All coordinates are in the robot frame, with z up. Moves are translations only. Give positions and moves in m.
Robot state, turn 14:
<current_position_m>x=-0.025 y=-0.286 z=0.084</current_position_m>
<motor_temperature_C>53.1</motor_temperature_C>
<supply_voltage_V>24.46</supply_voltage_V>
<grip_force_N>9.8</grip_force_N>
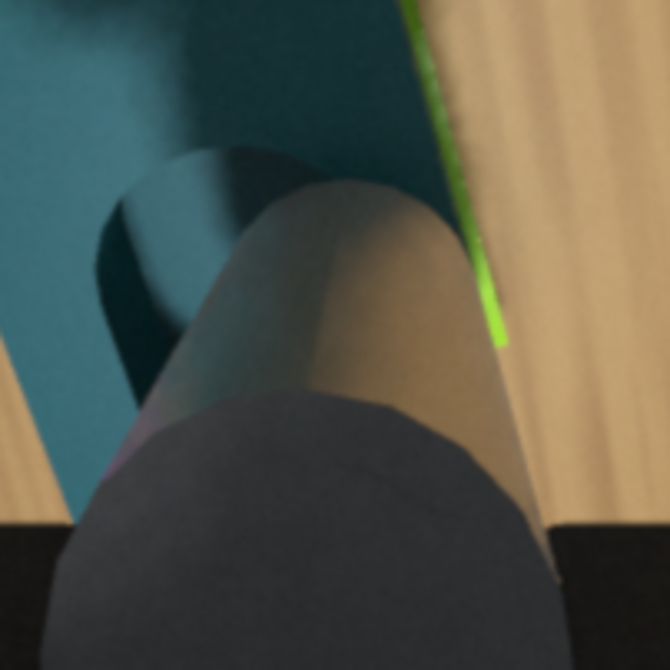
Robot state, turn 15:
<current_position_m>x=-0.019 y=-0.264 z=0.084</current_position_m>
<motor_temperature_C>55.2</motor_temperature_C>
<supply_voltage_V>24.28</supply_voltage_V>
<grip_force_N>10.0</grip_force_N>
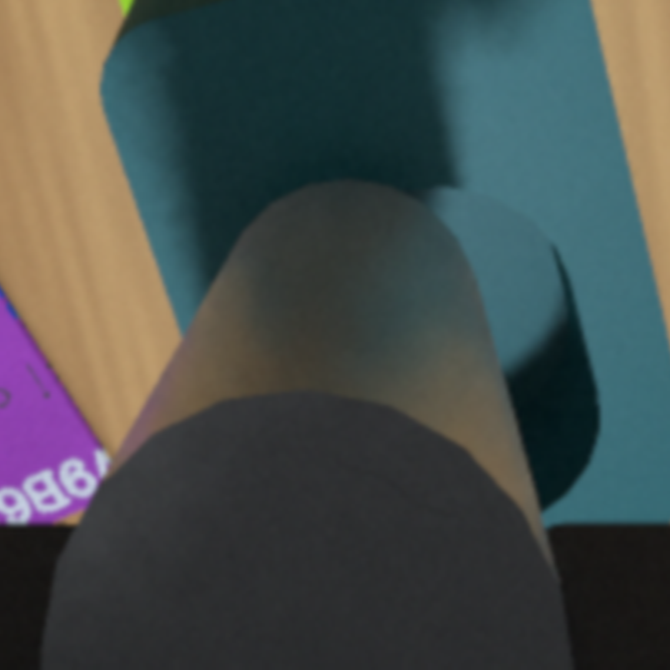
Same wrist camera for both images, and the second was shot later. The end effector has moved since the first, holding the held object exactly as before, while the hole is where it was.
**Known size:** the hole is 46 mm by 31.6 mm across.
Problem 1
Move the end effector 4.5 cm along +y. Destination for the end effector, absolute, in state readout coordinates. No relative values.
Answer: x=-0.019 y=-0.219 z=0.084
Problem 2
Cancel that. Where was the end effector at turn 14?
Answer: x=-0.025 y=-0.286 z=0.084
